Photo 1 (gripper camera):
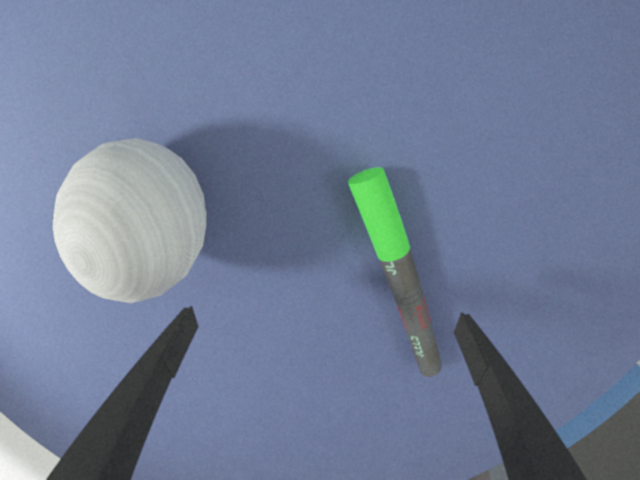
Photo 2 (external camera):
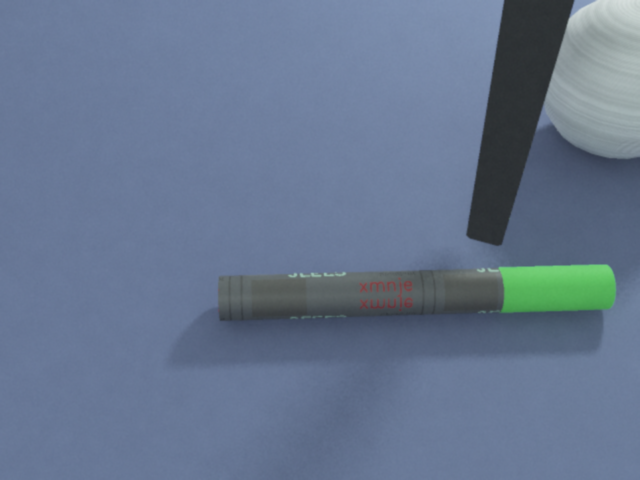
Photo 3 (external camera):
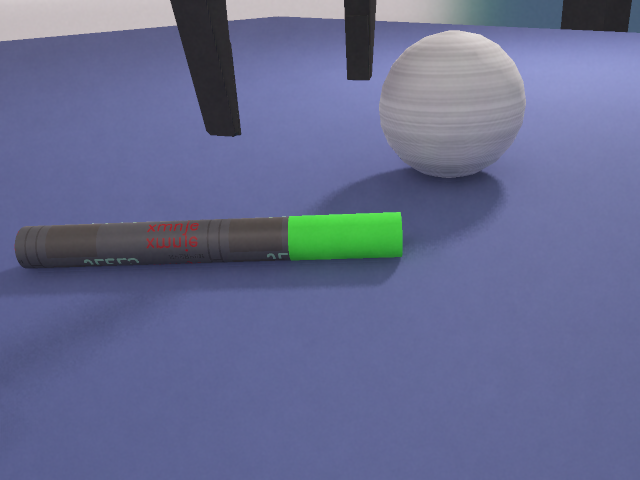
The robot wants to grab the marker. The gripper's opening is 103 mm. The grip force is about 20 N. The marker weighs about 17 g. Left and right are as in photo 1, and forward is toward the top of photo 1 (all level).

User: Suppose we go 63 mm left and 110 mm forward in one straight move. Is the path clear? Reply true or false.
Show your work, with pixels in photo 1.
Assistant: Path of the gripper's tip: (326, 324) to (120, 20)
Height above the table: 51 mm to 51 mm
After 13 mm, a finger hits the ball at (161, 282).
Answer: false
